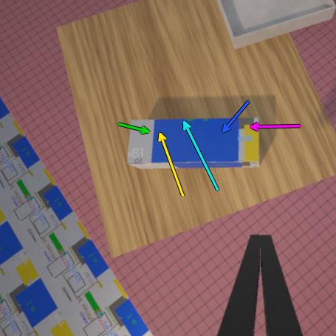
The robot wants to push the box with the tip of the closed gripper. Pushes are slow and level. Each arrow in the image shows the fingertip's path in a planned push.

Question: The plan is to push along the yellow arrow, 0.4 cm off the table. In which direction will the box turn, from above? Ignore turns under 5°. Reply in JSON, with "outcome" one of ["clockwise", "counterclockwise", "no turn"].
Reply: {"outcome": "clockwise"}
